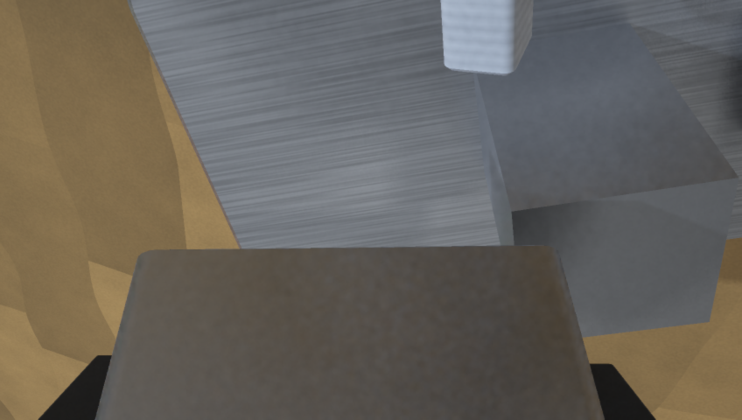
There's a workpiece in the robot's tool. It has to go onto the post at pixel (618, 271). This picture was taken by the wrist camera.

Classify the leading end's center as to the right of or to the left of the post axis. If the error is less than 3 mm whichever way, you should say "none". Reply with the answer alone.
left
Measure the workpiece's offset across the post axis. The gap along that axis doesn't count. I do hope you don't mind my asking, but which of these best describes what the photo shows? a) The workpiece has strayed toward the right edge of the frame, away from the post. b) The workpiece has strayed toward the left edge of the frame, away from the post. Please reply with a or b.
b
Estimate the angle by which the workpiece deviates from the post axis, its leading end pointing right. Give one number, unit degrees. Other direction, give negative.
0
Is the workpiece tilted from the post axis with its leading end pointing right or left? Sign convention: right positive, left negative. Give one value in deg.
0
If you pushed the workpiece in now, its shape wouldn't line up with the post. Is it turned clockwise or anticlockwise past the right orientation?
It's turned clockwise past it.
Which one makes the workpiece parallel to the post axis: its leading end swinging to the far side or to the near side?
far side
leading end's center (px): (351, 351)
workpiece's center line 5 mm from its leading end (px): (352, 394)
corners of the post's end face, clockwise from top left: (511, 211), (739, 177), (709, 322), (522, 344)
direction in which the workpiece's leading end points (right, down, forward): [-0.03, -0.75, 0.66]
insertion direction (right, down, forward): [0.00, -0.65, 0.76]
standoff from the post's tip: 8.8 mm
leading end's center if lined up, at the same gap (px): (641, 330)
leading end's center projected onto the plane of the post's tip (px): (353, 292)
